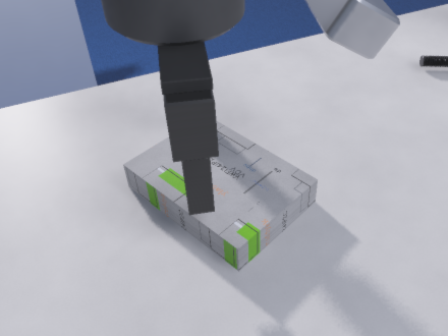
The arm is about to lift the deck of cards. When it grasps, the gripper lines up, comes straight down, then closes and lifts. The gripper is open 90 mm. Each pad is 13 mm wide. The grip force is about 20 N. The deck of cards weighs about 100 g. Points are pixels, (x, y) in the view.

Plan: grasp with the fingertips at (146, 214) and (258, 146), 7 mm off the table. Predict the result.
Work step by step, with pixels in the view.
Way in: clear.
The fingers overlap it by 12 mm from their tips.
Width at the pads: 70 mm
Once gripped, the pads press on it about 5° from head-on.
Weight: about 100 g
Center of mass: (220, 183), 12 mm horizontally from the middle of where it's gripped
The pads can hold that.
Answer: It's held firmly, and lifts cleanly.
